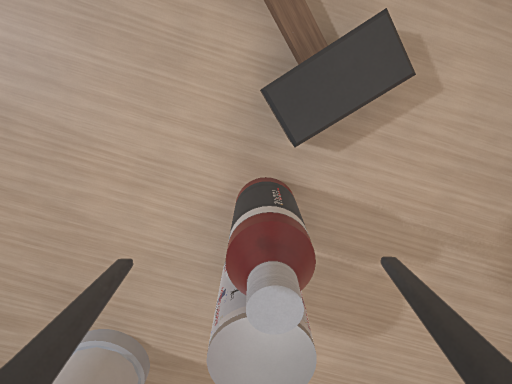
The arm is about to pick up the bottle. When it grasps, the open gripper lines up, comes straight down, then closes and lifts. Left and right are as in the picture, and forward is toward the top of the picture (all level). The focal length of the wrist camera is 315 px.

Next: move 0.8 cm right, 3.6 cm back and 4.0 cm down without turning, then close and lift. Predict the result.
It's held firmly, and lifts cleanly.
